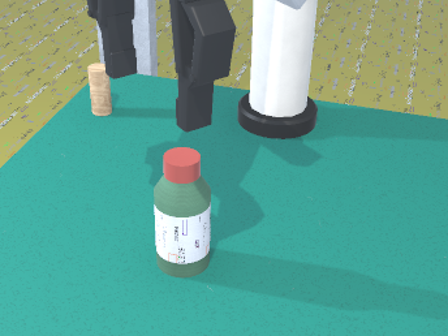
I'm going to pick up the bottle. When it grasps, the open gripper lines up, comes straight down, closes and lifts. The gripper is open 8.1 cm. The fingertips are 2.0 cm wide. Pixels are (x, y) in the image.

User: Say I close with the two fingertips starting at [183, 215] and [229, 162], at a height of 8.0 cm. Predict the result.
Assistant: It slips out as the fingers close.
